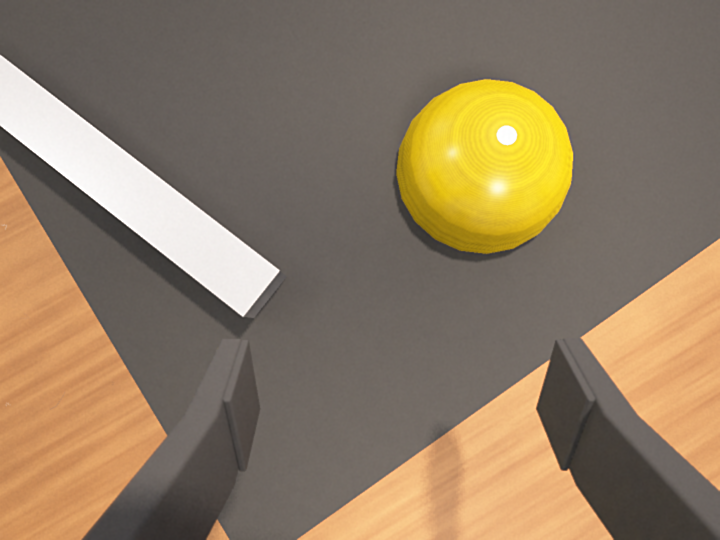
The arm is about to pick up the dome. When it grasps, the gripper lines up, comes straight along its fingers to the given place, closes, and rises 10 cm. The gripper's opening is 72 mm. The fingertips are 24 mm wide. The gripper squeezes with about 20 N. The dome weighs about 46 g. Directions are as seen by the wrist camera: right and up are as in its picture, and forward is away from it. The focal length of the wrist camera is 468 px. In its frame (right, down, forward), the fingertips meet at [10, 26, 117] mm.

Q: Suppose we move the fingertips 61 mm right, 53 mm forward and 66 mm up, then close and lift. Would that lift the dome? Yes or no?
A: No

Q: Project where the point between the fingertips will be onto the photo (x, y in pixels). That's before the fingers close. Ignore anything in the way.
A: [555, 159]

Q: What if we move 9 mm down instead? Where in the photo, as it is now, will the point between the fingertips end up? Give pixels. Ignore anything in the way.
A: [399, 410]

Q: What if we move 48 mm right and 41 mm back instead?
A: [719, 432]

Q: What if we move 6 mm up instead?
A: [399, 351]

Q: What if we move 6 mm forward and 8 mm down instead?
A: [398, 402]

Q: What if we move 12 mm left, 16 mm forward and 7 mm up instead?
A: [350, 338]

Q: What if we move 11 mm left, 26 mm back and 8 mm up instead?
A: [355, 364]
